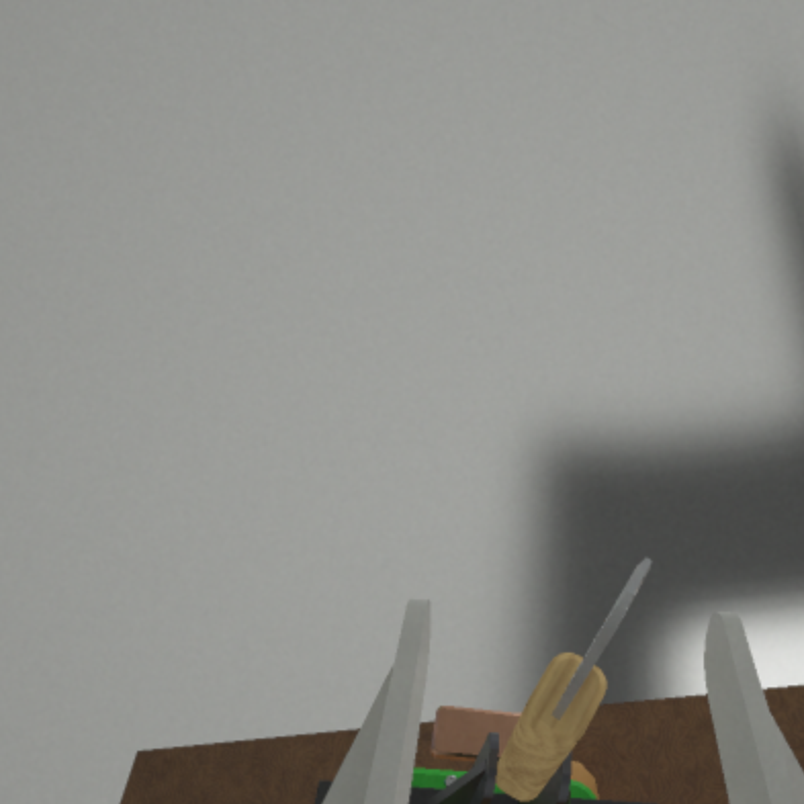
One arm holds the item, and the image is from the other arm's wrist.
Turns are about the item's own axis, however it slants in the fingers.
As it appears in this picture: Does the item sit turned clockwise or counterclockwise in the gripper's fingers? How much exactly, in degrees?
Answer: 26° clockwise
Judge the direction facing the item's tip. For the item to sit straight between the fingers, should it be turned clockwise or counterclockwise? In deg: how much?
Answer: 26° counterclockwise
